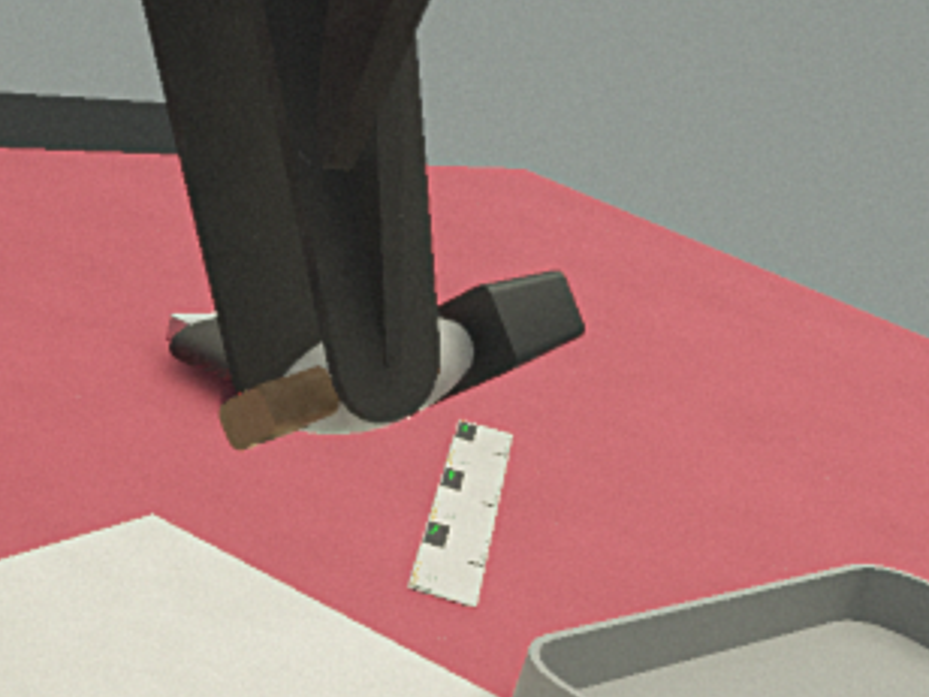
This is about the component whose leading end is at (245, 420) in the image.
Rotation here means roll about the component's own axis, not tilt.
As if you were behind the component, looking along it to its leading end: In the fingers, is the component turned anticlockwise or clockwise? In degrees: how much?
17° clockwise
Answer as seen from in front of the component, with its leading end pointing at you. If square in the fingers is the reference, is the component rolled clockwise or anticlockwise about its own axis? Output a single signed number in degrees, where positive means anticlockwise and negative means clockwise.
17
